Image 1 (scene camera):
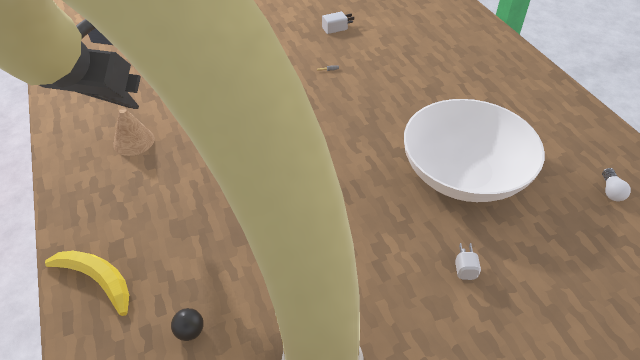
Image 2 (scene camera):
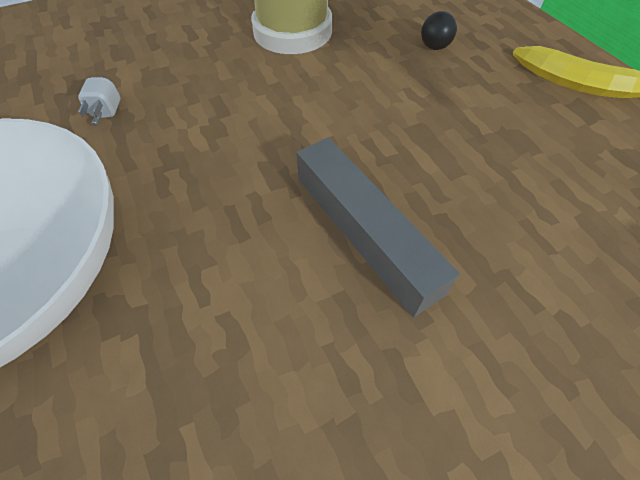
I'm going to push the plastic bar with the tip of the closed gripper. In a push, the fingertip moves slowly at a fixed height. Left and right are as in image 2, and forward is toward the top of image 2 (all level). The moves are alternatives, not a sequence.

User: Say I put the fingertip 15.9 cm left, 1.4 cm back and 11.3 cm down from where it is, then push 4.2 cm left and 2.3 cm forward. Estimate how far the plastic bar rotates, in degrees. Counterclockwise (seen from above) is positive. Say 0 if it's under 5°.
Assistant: -10

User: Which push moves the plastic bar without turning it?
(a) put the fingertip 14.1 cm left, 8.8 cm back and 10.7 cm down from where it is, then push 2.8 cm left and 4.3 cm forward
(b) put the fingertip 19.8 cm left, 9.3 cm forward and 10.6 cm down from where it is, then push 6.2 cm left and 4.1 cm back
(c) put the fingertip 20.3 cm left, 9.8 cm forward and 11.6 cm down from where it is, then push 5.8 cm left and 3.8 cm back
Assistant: (a)

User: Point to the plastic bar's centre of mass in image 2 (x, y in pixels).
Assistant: [367, 219]
